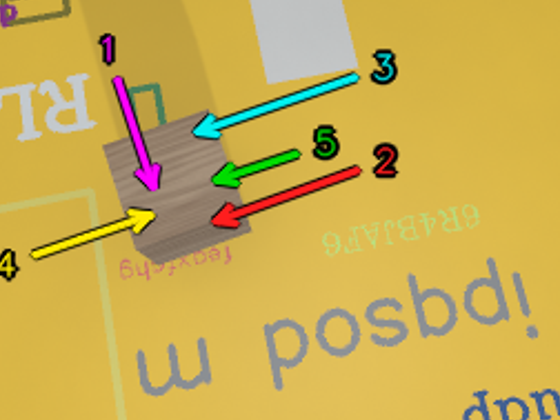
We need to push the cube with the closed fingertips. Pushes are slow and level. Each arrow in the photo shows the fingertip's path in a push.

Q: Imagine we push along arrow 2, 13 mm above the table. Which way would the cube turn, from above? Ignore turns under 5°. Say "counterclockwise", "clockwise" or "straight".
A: clockwise

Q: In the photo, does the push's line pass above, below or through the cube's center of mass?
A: Below it

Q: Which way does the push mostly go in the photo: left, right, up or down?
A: left
